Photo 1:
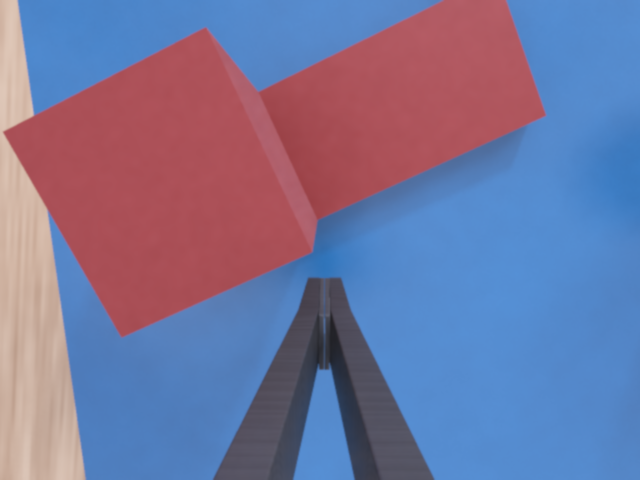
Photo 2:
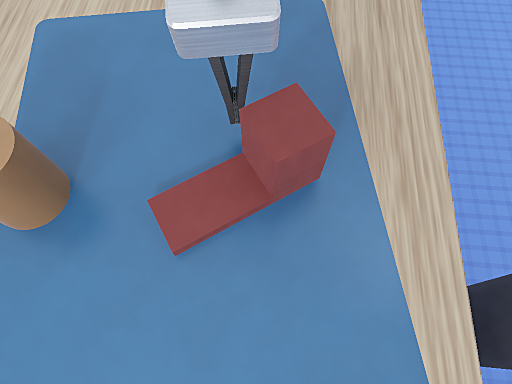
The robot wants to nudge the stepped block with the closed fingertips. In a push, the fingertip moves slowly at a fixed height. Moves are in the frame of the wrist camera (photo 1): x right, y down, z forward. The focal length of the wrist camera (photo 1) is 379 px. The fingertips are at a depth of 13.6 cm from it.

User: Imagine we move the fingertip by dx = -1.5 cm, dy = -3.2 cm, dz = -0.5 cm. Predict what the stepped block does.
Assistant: It slides along with almost no turn.
